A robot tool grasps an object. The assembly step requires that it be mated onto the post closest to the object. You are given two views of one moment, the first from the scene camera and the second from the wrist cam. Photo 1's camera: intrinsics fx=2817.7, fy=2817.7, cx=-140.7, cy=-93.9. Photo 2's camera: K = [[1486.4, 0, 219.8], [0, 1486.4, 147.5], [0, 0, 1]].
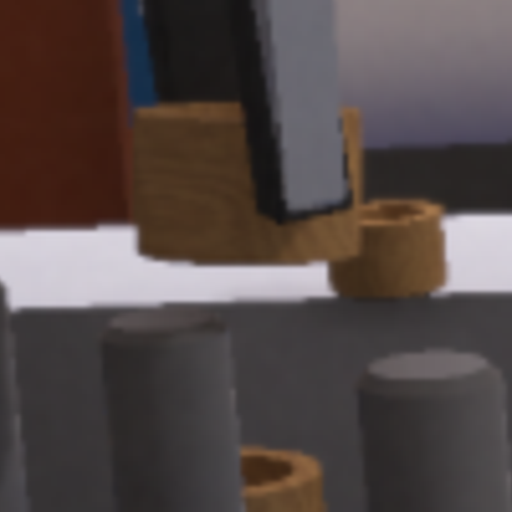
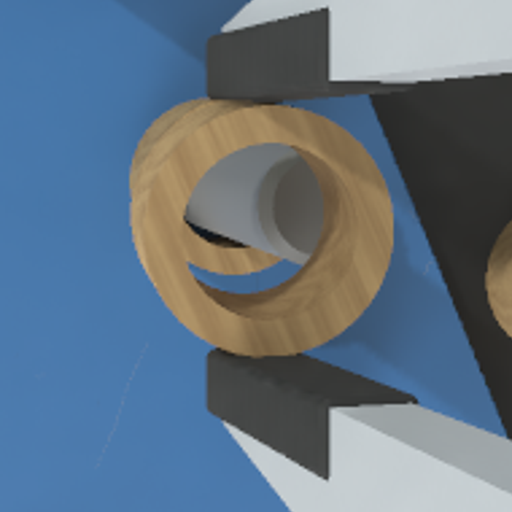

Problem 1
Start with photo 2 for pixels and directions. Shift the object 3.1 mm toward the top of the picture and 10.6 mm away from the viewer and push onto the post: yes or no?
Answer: No. Tilt the object's tail end 3.6 deg toward the top of the picture and 4.4 deg away from the viewer, pivoting on its leading end. Then make that move, and push it straight on.
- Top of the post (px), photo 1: (162, 318)
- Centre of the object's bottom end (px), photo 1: (247, 252)
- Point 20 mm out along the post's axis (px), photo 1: (147, 147)
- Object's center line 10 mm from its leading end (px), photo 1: (246, 166)
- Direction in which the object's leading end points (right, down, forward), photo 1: [0.01, 1.00, 0.00]
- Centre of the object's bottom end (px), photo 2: (245, 213)
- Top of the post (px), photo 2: (321, 206)
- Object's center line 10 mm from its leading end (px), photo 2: (259, 224)
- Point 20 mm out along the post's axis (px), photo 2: (376, 219)
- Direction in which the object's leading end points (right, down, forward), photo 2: [-0.14, -0.07, 0.99]
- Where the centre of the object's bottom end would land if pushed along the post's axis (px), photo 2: (231, 209)
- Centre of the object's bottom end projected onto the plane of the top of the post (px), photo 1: (252, 305)

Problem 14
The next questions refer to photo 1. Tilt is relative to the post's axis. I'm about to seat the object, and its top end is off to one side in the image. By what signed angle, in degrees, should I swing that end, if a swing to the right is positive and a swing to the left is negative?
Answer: -4.2°
